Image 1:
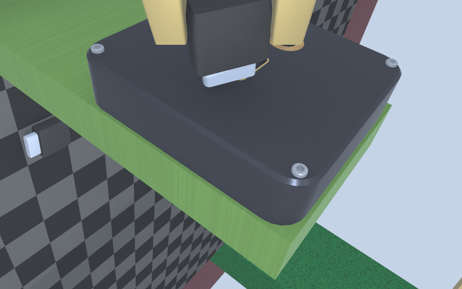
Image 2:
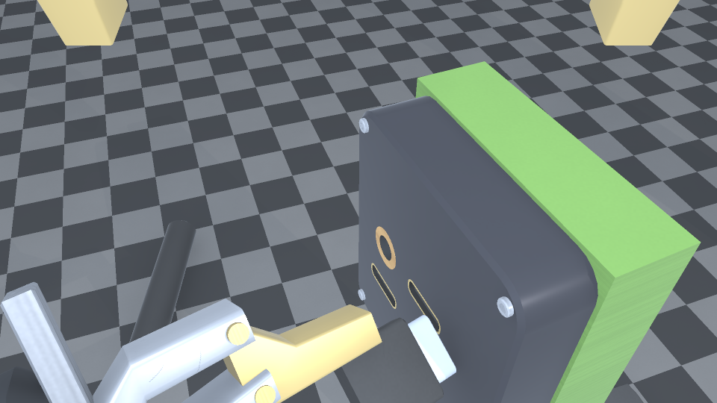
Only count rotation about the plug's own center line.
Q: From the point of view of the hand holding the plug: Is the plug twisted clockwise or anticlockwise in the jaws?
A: Anticlockwise
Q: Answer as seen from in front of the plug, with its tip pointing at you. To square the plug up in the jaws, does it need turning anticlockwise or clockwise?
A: Anticlockwise
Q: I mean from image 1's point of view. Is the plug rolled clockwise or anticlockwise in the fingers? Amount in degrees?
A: 20° anticlockwise
